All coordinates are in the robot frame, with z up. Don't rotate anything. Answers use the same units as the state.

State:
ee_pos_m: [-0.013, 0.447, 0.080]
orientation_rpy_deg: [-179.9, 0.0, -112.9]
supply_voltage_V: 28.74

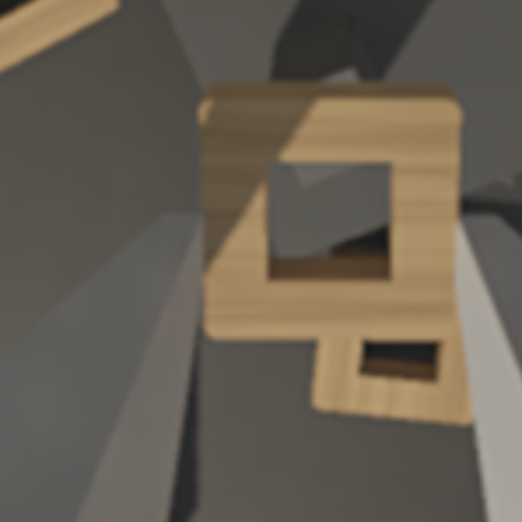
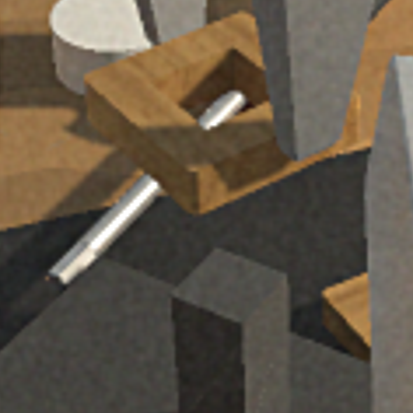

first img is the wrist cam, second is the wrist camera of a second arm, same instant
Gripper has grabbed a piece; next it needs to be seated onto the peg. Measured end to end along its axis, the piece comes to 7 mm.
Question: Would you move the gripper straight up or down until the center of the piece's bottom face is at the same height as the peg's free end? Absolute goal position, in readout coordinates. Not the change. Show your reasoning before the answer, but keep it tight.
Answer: Now at [-0.013, 0.447, 0.080]
Move by [0.000, 0.000, -0.028]
x: -0.013 + 0.000 = -0.013
y: 0.447 + 0.000 = 0.447
z: 0.080 - 0.028 = 0.052
So: [-0.013, 0.447, 0.052]
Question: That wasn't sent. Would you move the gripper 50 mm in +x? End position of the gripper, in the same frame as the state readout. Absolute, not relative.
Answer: [0.037, 0.447, 0.080]
